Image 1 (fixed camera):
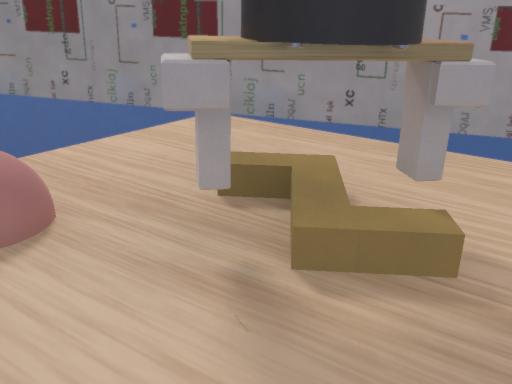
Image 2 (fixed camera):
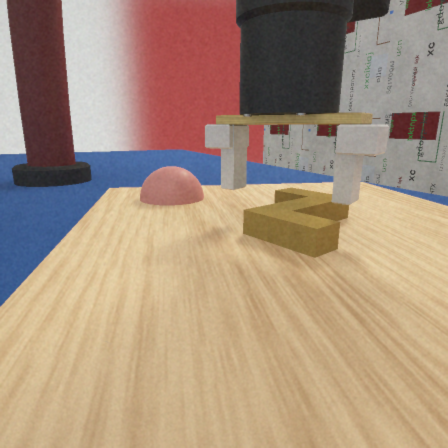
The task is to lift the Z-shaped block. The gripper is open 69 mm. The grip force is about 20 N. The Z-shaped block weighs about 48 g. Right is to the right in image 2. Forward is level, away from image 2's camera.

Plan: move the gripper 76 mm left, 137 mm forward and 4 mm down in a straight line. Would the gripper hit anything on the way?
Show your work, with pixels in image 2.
Path of the gripper's tip: (283, 194) to (188, 172)
Height above the table: 24 mm to 20 mm
After 75 mm, a finger hits the dome at (188, 176).
Answer: Yes
